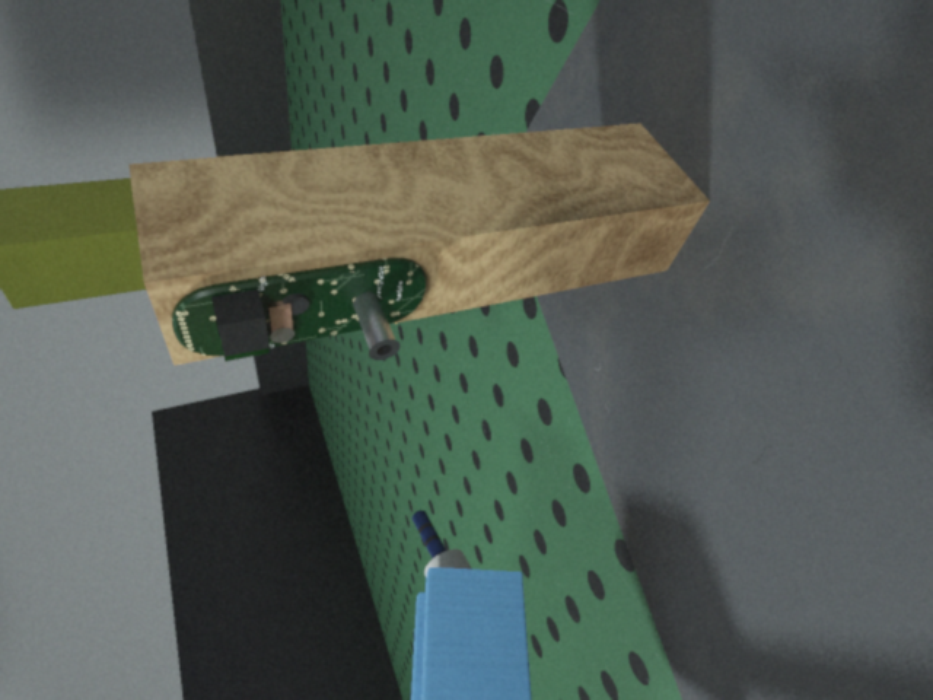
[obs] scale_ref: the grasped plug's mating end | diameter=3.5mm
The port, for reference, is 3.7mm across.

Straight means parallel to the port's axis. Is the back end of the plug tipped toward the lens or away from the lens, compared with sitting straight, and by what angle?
Toward the lens, 15°
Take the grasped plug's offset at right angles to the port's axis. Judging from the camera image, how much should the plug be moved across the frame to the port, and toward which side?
5.8 mm toward the right
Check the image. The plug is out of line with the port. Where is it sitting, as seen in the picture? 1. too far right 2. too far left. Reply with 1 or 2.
2
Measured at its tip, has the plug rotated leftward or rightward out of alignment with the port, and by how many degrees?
Leftward, 7°
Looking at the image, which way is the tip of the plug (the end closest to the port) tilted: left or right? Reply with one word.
left
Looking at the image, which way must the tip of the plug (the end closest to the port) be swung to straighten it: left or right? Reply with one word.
right
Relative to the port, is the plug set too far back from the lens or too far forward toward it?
Too far back from the lens, 20.5 mm.
